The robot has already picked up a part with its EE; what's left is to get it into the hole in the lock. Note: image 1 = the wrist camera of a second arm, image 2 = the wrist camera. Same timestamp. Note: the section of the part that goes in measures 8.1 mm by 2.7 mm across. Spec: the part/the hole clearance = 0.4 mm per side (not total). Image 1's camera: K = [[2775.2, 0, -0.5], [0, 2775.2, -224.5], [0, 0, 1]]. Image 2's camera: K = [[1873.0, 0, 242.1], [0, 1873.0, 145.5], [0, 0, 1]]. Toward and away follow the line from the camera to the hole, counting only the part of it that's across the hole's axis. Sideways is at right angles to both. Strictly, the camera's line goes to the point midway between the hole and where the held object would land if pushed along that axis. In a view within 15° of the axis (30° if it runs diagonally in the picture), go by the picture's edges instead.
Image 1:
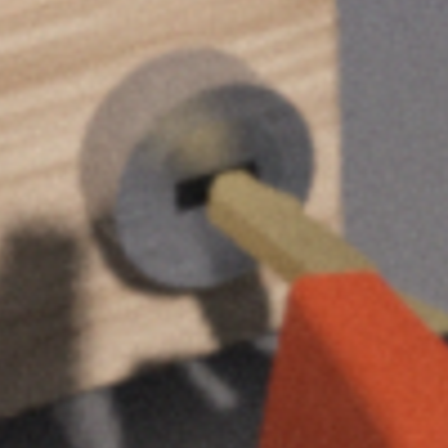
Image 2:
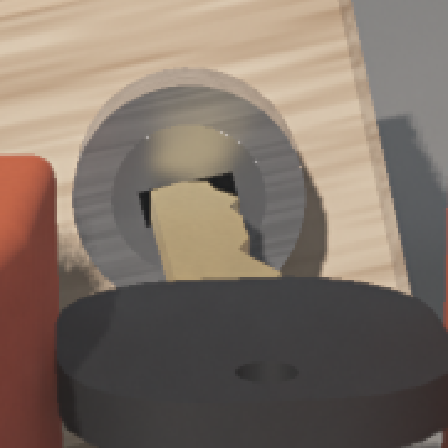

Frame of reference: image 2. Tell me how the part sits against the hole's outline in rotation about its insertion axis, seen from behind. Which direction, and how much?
Clockwise, 12.1 degrees
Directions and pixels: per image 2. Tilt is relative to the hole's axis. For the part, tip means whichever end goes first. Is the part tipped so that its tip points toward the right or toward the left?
Its tip points toward the left.
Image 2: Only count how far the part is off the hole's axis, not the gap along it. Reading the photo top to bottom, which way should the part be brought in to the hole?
Toward the bottom
